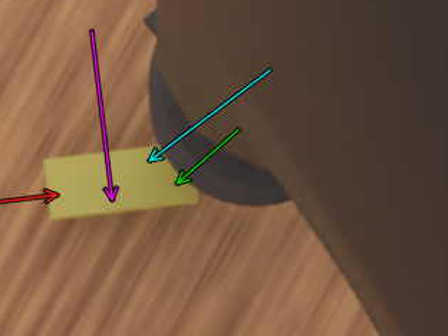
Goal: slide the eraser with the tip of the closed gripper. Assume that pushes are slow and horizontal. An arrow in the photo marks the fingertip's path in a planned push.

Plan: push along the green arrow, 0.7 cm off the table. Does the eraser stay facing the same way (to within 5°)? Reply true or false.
false
